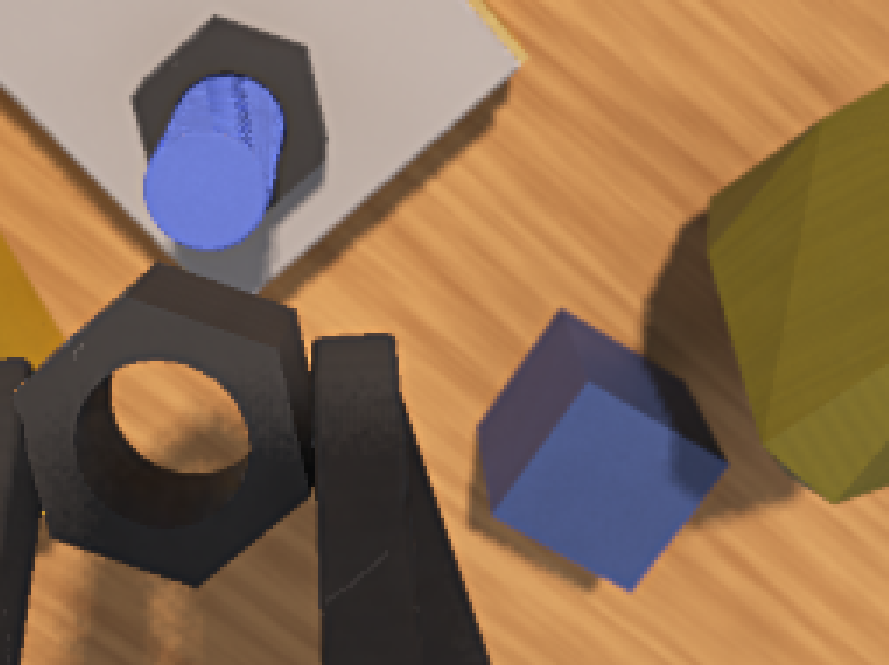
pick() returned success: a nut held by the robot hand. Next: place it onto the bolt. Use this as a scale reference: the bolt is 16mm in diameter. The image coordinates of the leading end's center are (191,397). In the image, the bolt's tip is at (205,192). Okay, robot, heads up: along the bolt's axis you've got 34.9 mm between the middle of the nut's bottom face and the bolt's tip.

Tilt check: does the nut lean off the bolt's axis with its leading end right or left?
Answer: Right
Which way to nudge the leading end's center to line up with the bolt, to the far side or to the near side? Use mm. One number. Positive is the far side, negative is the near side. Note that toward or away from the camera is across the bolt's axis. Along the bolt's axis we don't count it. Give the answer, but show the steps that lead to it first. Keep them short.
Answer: Leading end at (191,397), bolt at (205,192)
Gap along the axis ≈ 34.9 mm
Pushed straight on, it lands at (222,283)
Its miss has a component of 82.1 px to the far side
Scale that way ≈ 7.61 px/mm
Offset = 82.1 / 7.61 = 10.8 mm
=> -10.8
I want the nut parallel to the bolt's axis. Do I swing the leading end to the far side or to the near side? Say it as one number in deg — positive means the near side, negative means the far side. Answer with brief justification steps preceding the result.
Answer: Leading end at (191,397)
10 mm back along its center line: (170,431)
If it were straight, that would be at (179,439)
The difference has a component of 4.6 px to the near side
At about 9.45 px/mm, that's 4.6 / 9.45 = 0.5 mm
Its tail end leans asin(0.5 / 10) = 3° that way, so its leading end points to the far side
=> 3
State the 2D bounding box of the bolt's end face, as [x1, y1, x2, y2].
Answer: [147, 135, 264, 247]
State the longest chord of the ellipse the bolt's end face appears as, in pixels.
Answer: 118 px
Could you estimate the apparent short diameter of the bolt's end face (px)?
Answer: 111 px
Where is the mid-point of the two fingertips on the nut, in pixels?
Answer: (179,385)
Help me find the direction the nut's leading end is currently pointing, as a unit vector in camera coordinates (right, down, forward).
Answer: [0.06, -0.23, 0.97]
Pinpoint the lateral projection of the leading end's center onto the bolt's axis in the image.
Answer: (170,288)
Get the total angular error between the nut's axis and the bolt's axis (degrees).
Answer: 7°
